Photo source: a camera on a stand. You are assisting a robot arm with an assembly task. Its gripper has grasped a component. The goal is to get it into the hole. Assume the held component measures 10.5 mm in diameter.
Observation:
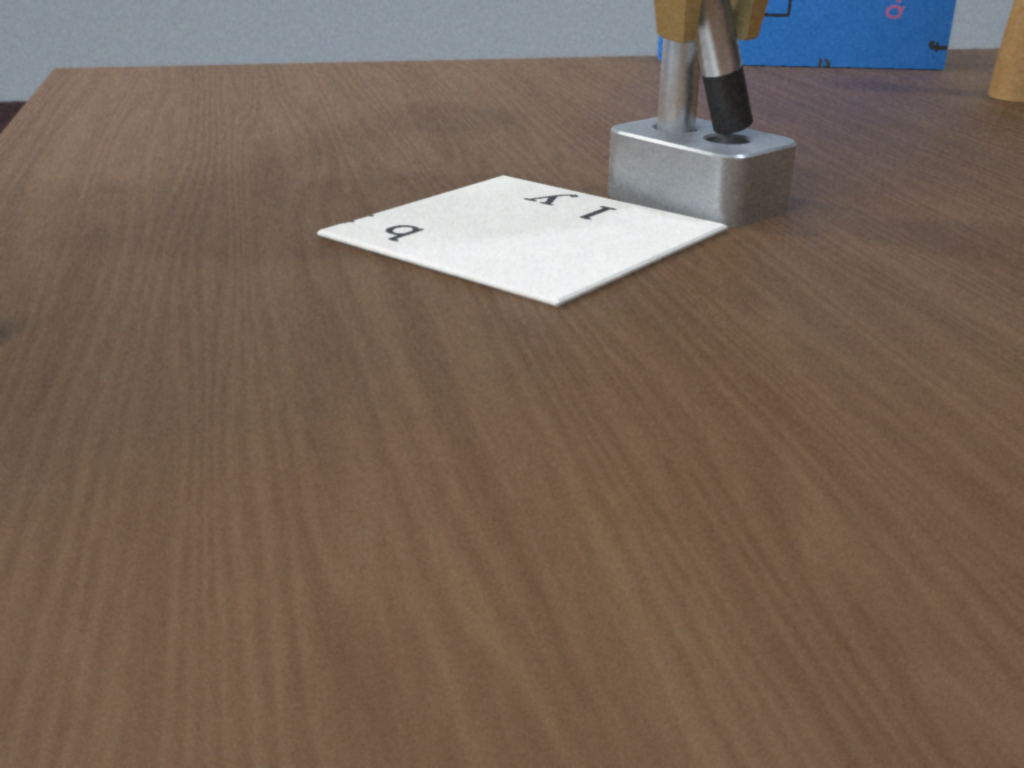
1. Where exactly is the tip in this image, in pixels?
(733, 126)

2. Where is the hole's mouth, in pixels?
(728, 138)

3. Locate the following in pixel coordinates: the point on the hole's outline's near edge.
(727, 143)

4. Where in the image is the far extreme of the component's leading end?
(733, 119)

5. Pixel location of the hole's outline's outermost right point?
(750, 140)

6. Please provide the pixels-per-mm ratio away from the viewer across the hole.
0.8

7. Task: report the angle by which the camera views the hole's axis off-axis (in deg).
78 degrees

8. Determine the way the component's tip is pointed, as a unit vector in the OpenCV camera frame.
[0.29, 0.81, 0.51]

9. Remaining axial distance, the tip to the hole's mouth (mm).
2.8 mm

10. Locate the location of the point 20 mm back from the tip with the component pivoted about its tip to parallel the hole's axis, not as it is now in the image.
(741, 47)

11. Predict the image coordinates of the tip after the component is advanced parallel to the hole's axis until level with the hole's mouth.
(732, 137)

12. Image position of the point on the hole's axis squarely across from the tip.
(729, 128)

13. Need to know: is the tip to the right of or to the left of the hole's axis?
Right

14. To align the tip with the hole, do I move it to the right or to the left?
Left

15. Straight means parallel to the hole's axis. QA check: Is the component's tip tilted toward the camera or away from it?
The tip is tilted 10° away from the camera.

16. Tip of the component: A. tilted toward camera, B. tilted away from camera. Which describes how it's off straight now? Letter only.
B

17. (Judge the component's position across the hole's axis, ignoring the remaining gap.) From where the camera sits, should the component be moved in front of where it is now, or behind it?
in front

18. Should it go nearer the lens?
Yes
